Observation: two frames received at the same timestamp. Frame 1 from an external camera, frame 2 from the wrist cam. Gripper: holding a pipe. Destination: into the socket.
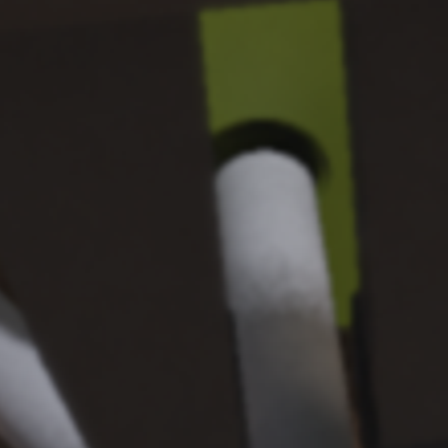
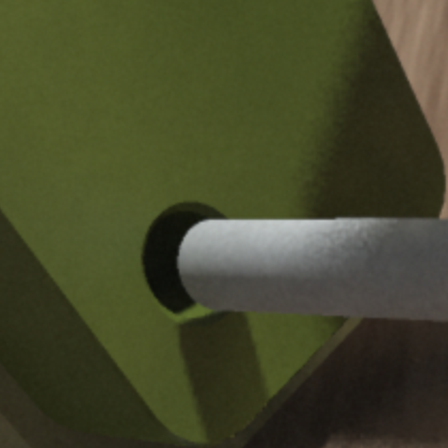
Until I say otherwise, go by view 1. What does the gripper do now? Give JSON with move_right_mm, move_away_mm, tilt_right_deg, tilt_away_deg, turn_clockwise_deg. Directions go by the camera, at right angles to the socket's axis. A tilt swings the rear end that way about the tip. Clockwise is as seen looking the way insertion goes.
{"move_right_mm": 0.0, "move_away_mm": 0.0, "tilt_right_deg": 0, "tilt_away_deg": 0, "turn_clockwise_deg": 0}
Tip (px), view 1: (261, 195)
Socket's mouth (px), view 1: (259, 177)
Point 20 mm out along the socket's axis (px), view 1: (282, 333)
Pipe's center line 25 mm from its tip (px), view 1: (291, 394)
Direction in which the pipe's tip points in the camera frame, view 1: [-0.27, -0.55, 0.79]
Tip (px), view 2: (216, 265)
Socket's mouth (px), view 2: (196, 264)
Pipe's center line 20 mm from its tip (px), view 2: (405, 269)
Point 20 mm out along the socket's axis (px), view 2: (380, 268)
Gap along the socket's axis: 2 mm
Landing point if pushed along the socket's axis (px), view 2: (196, 264)
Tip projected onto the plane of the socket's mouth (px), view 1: (259, 177)
